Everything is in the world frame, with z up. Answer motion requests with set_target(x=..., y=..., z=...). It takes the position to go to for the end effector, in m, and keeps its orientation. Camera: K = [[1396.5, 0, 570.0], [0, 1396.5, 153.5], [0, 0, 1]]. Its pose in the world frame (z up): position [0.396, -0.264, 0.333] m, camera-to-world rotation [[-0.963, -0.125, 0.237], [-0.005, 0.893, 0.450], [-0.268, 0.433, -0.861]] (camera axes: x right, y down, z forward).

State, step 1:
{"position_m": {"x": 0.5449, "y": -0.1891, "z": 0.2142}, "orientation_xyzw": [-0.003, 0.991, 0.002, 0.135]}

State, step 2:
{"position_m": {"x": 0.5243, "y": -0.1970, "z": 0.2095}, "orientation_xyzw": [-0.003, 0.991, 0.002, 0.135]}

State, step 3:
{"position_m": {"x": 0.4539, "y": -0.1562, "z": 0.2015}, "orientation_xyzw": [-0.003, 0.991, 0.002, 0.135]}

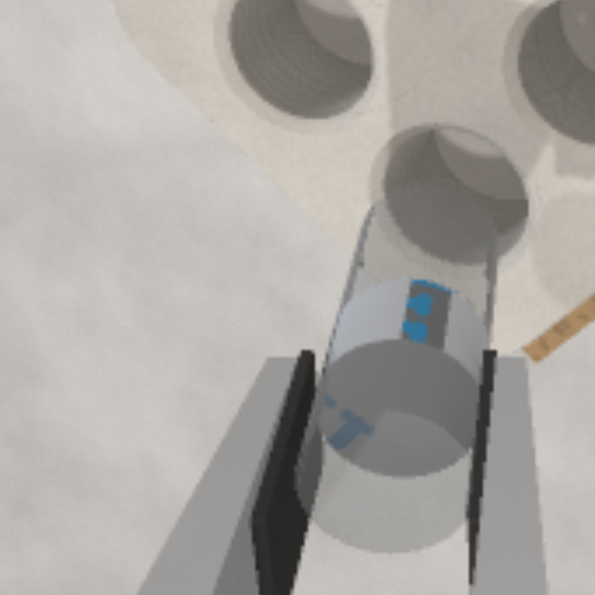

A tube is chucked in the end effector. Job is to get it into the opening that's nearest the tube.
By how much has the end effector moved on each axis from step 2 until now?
{"x": -0.0704, "y": 0.0408, "z": -0.0080}

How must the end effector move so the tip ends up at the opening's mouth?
set_target(x=0.4548, y=-0.1562, z=0.1897)
